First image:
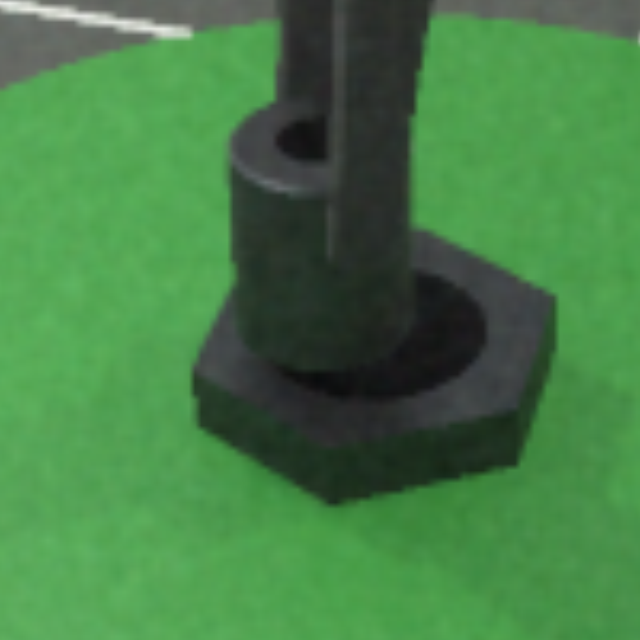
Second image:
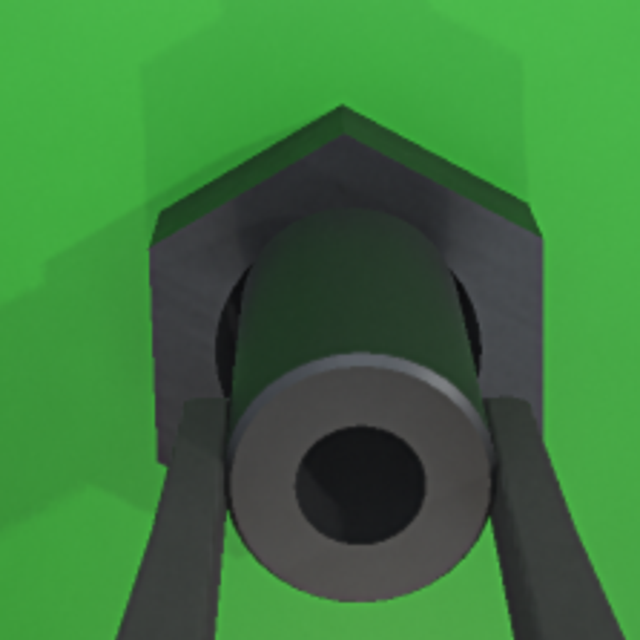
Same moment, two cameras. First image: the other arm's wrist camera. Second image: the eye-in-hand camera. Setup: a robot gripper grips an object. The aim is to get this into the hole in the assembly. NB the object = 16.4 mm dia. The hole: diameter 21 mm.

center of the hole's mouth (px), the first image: (375,331)
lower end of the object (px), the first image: (323,317)
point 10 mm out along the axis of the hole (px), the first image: (371,243)
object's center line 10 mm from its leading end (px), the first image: (321,228)
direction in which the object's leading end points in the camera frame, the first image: [-0.01, 0.80, 0.61]
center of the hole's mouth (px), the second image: (348,352)
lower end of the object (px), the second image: (349,310)
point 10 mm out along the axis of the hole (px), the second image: (352,429)
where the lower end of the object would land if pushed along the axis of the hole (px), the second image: (348,292)
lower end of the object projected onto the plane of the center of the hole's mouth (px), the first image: (324,341)
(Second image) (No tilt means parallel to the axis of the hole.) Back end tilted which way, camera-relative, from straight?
Away from the camera.
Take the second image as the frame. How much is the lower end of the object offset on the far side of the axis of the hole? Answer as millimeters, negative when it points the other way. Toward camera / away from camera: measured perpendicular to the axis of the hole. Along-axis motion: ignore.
-5
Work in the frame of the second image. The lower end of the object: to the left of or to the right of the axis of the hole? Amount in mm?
0 mm
